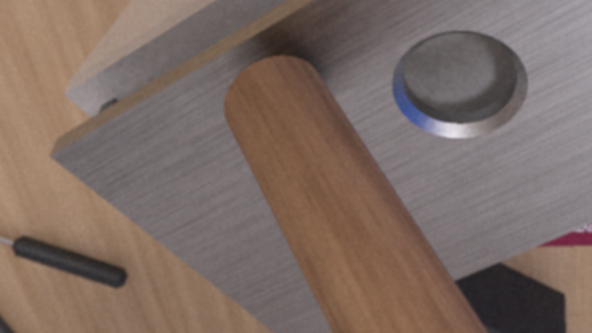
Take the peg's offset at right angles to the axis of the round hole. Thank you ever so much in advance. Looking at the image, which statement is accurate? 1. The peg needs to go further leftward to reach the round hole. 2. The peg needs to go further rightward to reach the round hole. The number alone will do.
2
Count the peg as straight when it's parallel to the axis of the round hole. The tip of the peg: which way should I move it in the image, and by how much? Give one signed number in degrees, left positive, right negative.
-26°
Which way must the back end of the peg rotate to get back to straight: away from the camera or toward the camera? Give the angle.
Away from the camera, 5°
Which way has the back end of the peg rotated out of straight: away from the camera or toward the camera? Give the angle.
Toward the camera, 5°
